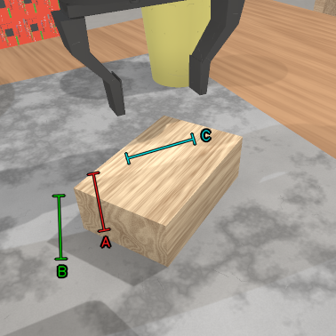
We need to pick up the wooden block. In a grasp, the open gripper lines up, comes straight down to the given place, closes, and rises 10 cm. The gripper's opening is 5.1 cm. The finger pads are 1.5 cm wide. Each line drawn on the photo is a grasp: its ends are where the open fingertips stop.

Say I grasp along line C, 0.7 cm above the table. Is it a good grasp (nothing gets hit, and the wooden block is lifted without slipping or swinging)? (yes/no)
no
